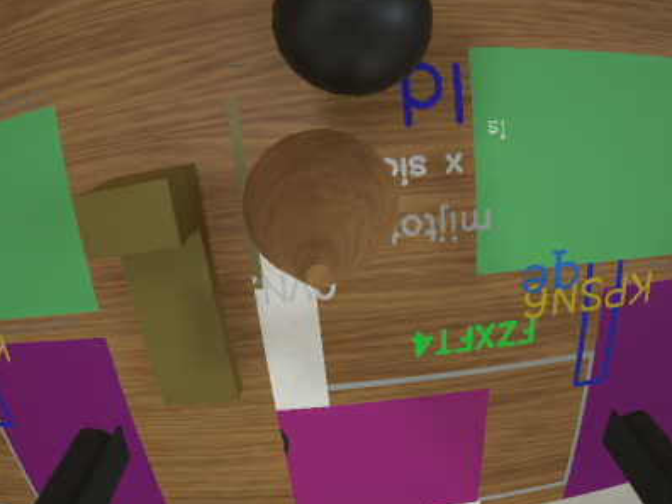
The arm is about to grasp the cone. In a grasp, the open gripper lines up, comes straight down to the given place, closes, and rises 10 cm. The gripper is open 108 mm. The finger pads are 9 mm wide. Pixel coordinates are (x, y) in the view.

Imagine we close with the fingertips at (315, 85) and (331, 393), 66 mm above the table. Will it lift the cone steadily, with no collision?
Yes.
